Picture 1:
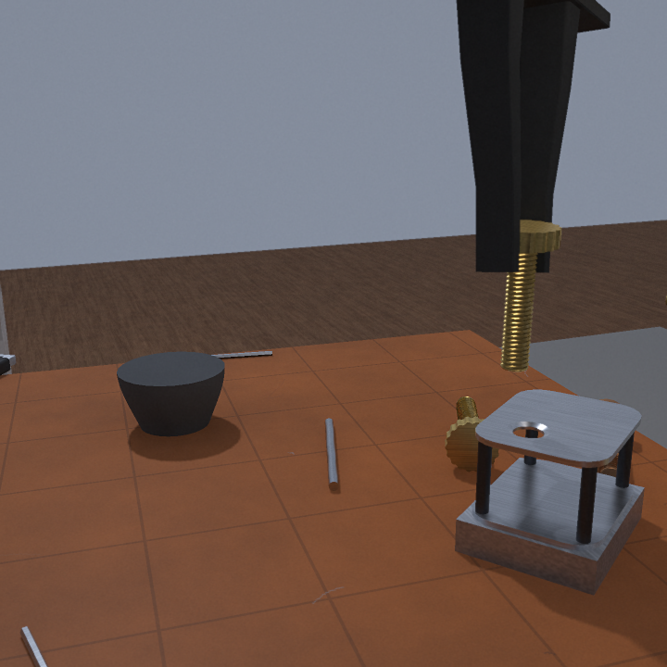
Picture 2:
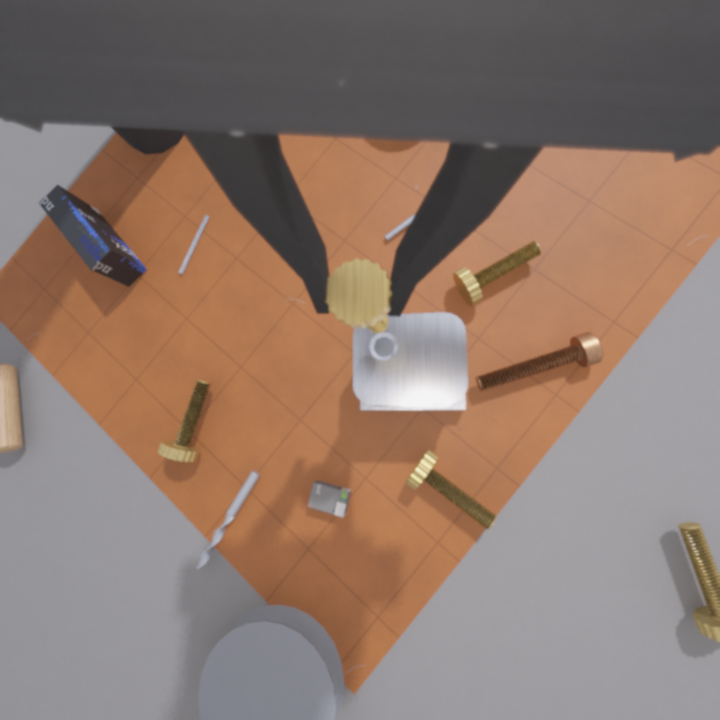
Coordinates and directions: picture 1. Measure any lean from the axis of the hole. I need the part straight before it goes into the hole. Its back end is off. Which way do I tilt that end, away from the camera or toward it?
Away from the camera.
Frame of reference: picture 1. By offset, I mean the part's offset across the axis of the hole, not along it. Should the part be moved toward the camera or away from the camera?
toward the camera
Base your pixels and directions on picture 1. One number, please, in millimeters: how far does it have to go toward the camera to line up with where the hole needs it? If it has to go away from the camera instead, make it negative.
+2.2 mm
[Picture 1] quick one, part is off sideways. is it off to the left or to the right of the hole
to the left
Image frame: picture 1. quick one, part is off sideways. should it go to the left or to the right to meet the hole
to the right
